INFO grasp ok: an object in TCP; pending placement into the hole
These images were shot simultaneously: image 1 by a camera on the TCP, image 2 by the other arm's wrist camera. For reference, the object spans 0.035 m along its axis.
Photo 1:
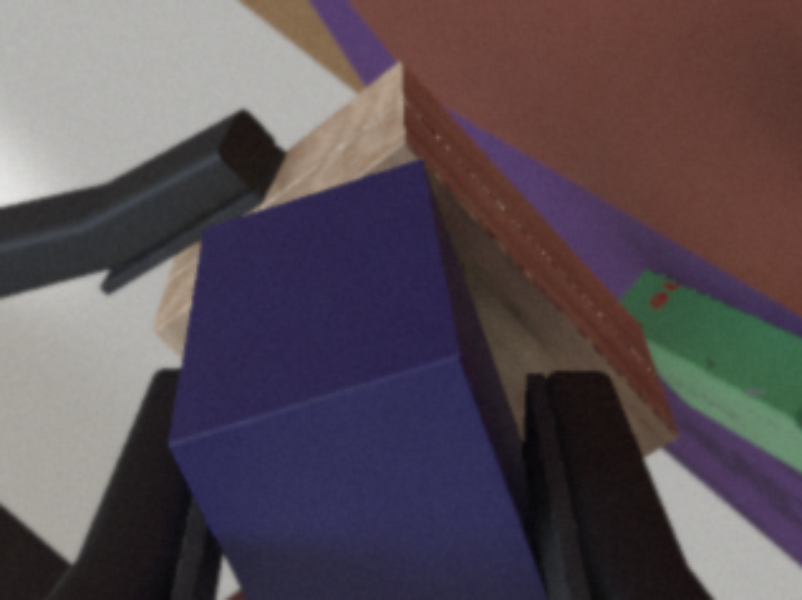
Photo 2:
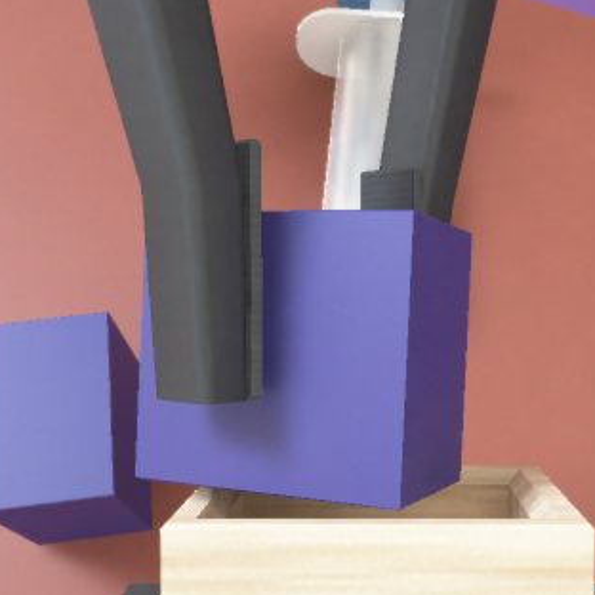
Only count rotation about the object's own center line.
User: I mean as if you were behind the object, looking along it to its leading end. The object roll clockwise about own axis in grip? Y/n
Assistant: No
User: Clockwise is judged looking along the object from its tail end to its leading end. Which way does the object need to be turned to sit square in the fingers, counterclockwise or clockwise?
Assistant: Clockwise
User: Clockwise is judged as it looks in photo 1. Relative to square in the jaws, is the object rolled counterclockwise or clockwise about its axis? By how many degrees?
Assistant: 18° counterclockwise
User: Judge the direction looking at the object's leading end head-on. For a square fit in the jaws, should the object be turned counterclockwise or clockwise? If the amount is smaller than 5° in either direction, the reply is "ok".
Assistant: Counterclockwise
